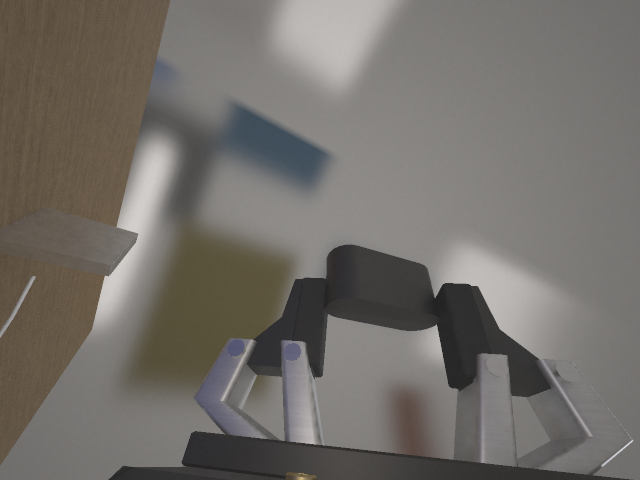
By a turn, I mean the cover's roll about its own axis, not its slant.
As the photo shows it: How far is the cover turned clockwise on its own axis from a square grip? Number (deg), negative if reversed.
26

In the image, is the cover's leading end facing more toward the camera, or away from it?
away
